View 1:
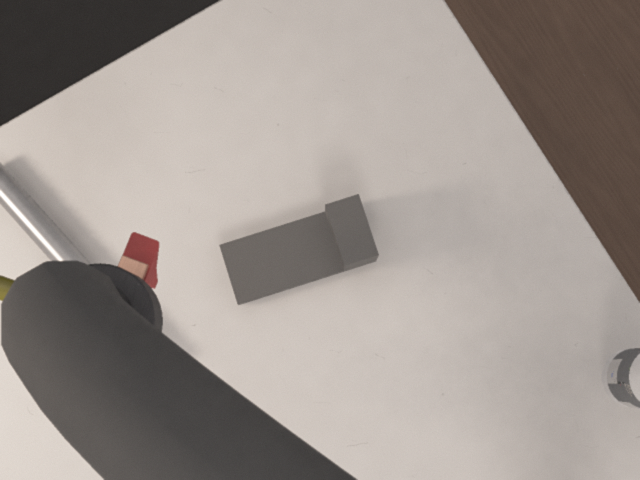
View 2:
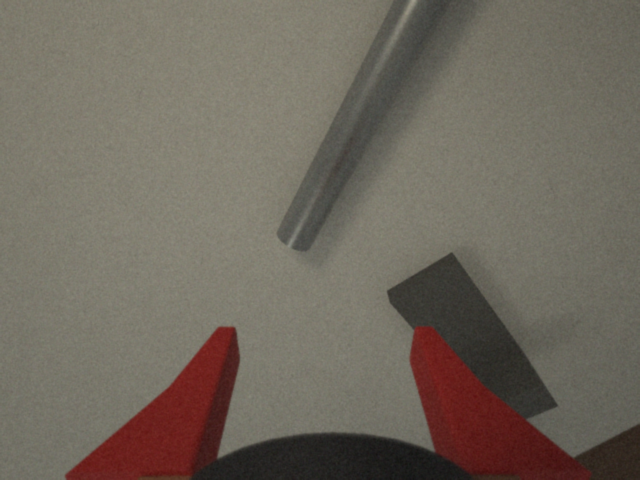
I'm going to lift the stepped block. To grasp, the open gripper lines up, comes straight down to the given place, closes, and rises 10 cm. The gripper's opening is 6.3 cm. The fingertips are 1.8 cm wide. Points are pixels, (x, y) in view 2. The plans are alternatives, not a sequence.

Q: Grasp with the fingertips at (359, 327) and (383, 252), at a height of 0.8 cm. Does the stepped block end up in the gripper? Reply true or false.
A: false

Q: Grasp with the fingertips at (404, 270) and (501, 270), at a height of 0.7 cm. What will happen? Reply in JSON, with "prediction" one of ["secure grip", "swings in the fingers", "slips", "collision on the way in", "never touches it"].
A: {"prediction": "slips"}

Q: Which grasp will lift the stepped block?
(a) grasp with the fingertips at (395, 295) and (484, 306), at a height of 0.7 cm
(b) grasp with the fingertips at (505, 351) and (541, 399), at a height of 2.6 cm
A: (b)
